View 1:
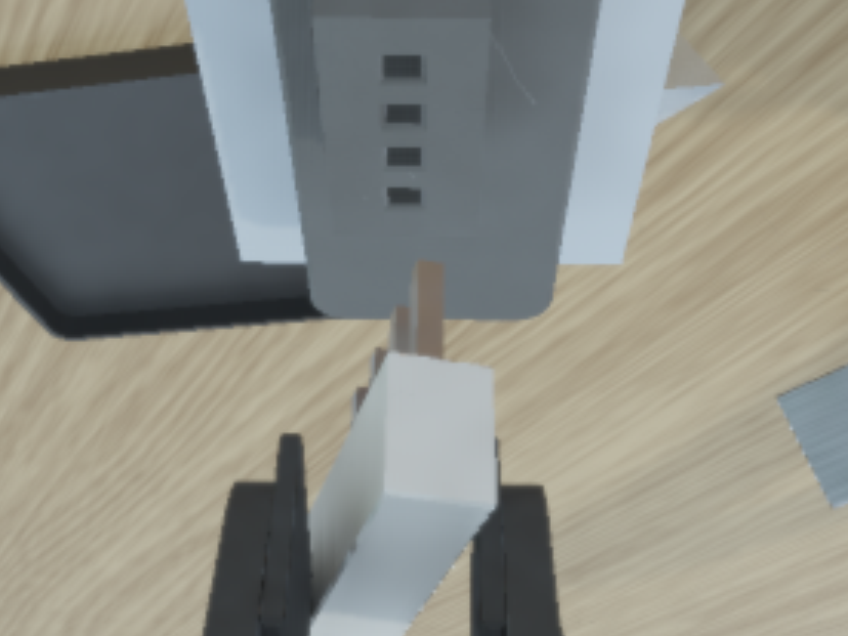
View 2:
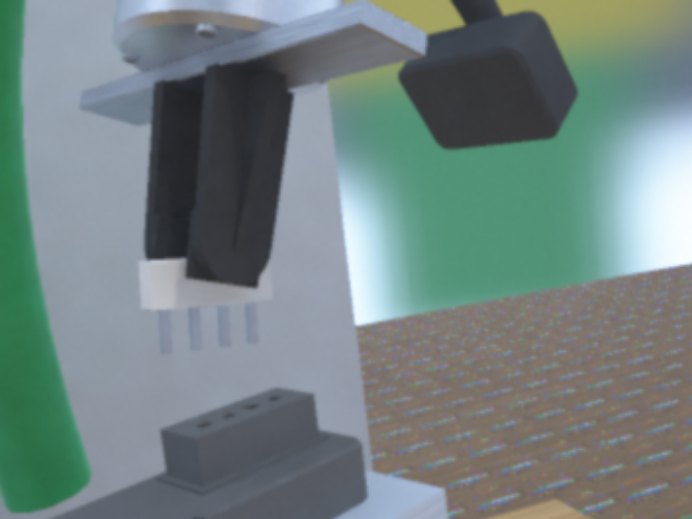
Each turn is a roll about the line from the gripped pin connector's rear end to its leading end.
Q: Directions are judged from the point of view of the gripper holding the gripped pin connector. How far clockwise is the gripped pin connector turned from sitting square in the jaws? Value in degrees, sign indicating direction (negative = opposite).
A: 15.1
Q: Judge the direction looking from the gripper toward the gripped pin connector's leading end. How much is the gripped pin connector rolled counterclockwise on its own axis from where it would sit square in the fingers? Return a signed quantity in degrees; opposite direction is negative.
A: -15.1
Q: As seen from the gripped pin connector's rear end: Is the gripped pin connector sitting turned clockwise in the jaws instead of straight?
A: Yes
